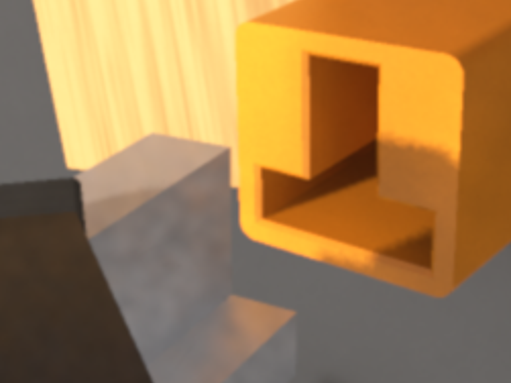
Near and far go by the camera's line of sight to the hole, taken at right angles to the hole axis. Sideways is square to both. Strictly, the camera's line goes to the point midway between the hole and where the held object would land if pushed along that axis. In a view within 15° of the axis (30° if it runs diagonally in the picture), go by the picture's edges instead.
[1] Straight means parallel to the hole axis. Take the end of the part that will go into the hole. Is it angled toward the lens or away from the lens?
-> Away from the lens
